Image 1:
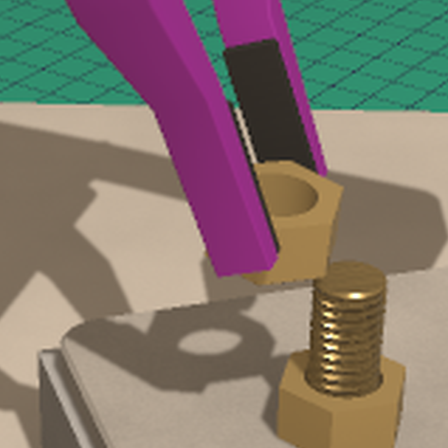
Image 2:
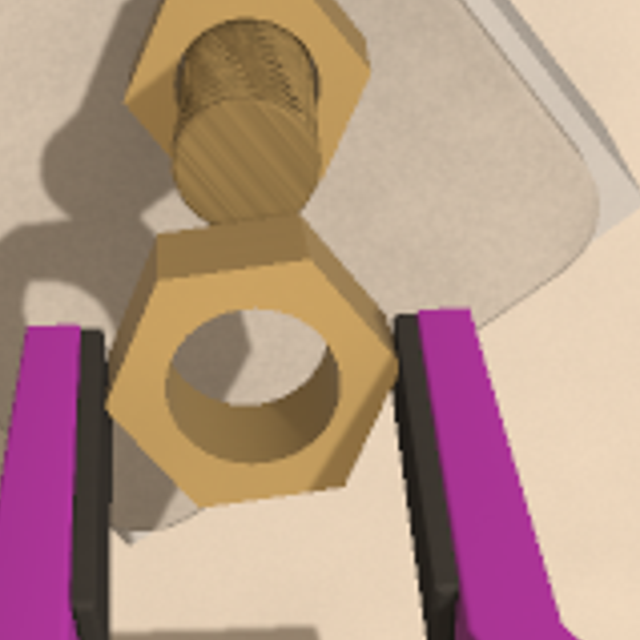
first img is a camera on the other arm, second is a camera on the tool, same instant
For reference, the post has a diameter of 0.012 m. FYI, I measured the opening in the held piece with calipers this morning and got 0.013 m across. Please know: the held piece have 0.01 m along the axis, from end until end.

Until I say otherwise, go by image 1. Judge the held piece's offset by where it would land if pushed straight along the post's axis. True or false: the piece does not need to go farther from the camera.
True
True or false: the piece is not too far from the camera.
False
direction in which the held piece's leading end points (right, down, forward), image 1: [-0.04, 0.77, 0.63]
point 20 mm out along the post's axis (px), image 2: x=243, y=283
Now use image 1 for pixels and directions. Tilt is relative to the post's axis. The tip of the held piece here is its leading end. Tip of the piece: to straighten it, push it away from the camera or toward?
Toward
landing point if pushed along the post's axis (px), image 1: x=270, y=262
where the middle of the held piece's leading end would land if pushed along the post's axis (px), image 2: x=246, y=319
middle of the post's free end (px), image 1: x=350, y=277
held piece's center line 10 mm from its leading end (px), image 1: x=276, y=195
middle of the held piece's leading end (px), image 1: x=270, y=249
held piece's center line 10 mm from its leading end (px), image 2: x=253, y=387
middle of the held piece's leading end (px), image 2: x=246, y=333
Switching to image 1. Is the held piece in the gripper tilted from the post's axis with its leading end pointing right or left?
left
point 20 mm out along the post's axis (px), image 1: x=359, y=162
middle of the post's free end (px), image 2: x=245, y=168
